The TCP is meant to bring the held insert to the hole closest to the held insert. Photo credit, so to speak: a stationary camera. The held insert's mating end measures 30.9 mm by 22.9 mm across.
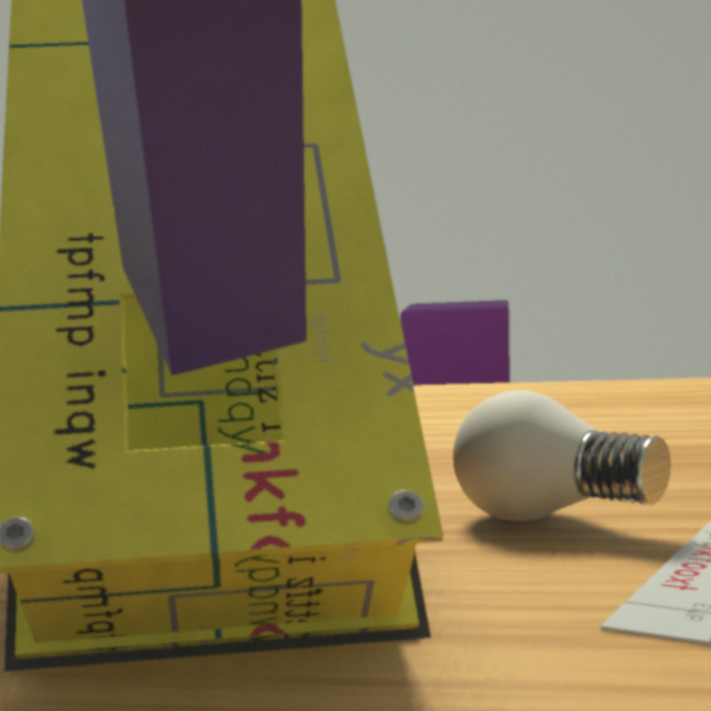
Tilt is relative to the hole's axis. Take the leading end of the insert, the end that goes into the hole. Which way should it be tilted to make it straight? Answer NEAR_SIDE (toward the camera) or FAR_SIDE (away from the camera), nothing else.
FAR_SIDE
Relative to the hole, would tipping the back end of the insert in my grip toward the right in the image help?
Yes
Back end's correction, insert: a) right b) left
a
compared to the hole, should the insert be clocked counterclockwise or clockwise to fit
clockwise
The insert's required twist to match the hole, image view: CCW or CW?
CW
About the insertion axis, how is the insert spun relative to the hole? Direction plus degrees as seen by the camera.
CCW 14°
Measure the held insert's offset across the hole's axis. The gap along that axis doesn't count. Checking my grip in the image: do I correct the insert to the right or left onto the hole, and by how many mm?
Left, 2.4 mm
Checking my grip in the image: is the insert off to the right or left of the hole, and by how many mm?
Right, 2.4 mm
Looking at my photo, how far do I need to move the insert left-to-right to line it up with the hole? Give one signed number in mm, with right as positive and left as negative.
-2.4 mm
